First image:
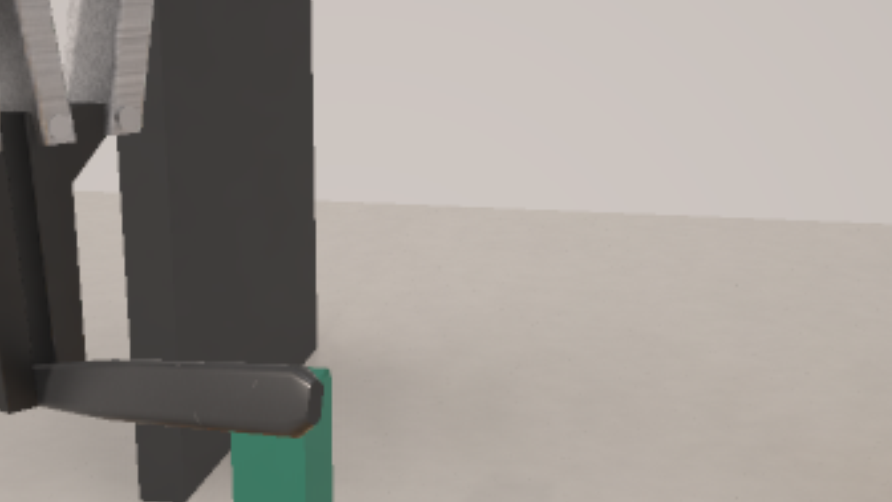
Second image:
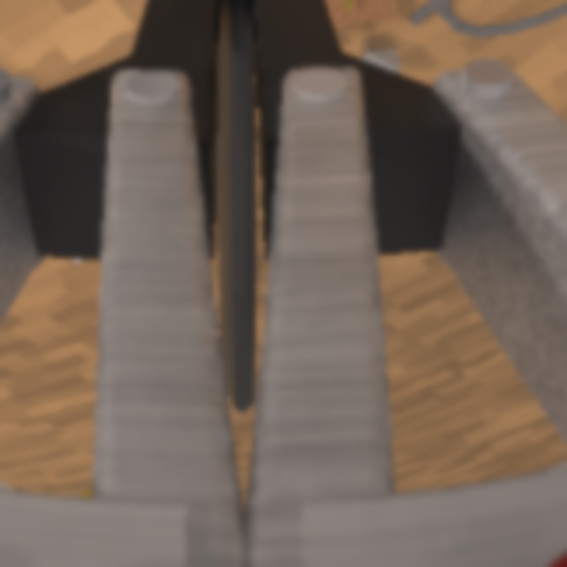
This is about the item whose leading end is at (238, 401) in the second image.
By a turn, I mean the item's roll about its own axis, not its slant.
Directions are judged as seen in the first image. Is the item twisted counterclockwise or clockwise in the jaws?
clockwise
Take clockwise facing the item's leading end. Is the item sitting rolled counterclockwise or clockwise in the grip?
clockwise
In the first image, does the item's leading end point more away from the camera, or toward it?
toward
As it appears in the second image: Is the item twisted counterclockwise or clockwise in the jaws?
counterclockwise
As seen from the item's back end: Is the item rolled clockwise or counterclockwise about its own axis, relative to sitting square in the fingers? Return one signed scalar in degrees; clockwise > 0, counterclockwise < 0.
-19
